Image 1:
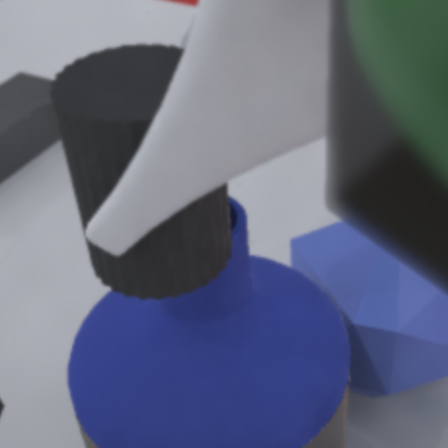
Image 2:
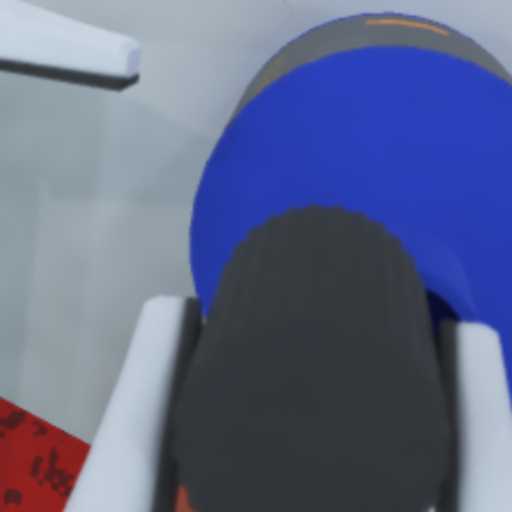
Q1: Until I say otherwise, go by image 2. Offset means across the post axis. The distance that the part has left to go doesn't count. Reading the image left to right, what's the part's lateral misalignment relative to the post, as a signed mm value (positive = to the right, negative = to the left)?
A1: -9 mm
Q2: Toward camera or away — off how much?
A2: 5 mm toward the camera.
